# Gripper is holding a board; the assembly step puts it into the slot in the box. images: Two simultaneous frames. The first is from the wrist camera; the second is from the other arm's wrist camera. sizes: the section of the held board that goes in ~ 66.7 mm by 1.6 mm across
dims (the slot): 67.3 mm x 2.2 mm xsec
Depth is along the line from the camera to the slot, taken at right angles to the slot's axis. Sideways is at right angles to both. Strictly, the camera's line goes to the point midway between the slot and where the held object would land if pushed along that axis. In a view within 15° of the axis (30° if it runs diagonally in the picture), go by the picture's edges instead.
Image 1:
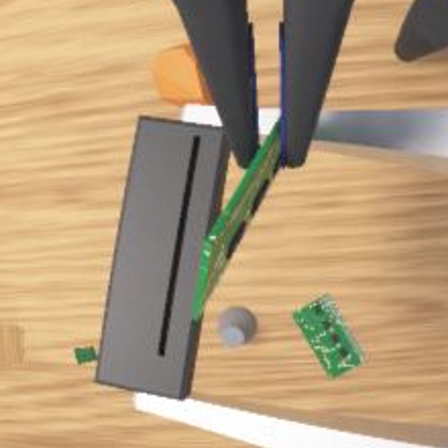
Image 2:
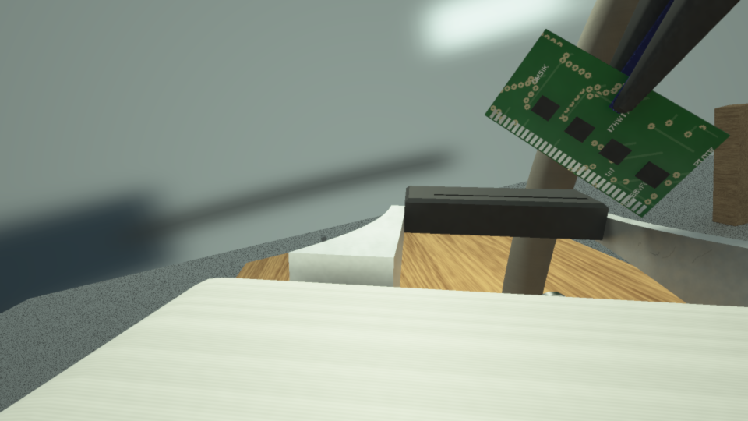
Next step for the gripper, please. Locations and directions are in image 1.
Tilt the board's tail end 11.0 degrees to the left and 29.3 degrees toward the bottom of the picture, pivoting on its leading end. Turn it 16.2 degrees anticlockwise, as seen from its tail end. Shift the board 22.3 mm to the left and 7.0 mm toward the bottom of the picture. Then slide it straight in.
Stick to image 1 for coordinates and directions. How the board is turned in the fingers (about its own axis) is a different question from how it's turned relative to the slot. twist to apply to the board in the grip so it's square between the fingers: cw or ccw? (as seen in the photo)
ccw
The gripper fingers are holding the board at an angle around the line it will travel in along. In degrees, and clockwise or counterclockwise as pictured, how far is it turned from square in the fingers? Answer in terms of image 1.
23.7 degrees, clockwise
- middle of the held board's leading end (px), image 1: [251, 216]
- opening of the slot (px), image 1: [178, 245]
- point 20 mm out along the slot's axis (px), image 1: [166, 243]
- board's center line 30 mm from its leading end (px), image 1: [272, 141]
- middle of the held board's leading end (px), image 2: [559, 163]
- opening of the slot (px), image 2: [509, 196]
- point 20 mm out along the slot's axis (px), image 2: [514, 152]
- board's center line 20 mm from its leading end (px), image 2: [600, 116]
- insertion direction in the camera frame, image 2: [0.00, 0.96, 0.28]
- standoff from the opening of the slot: 18.2 mm
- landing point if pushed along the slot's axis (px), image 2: [551, 210]
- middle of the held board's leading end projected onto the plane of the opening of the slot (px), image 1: [253, 221]
